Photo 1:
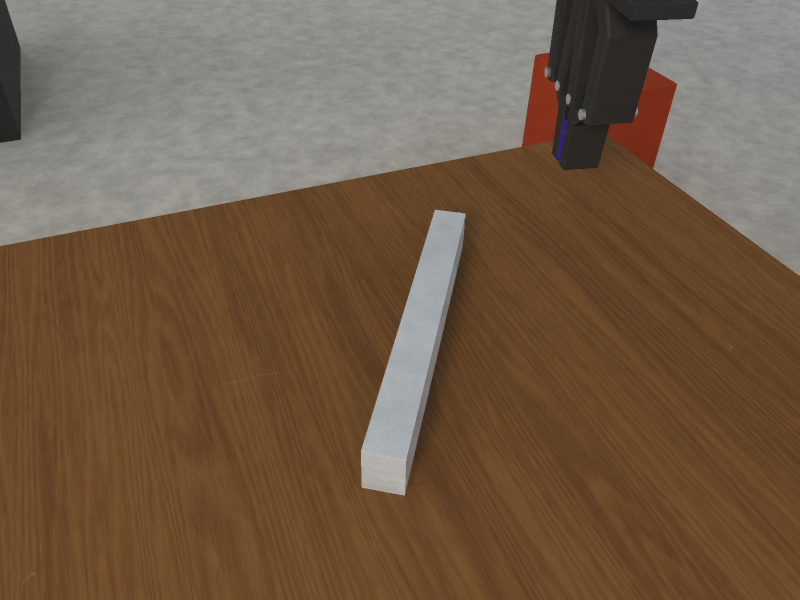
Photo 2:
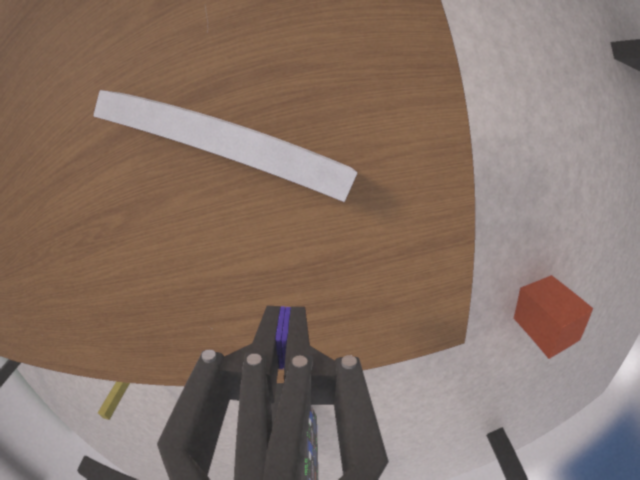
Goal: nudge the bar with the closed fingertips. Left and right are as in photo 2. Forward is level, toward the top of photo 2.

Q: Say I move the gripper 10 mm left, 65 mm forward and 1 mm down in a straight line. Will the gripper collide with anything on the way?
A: No
